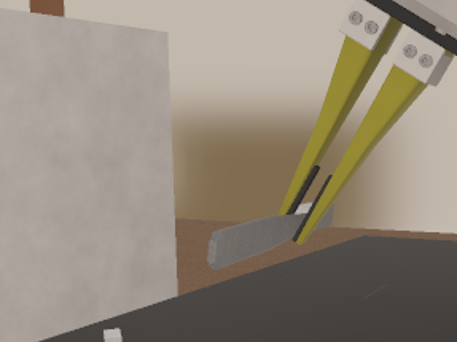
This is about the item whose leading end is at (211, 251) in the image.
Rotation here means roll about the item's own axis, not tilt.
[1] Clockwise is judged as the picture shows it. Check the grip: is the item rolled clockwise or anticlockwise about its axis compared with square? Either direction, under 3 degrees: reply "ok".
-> anticlockwise
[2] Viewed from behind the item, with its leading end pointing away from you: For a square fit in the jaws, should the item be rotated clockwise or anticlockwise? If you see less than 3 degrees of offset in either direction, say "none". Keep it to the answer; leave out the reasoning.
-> anticlockwise
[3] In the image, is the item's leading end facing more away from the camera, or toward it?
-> toward
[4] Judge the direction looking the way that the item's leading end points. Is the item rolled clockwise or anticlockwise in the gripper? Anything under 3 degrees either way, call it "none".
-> clockwise
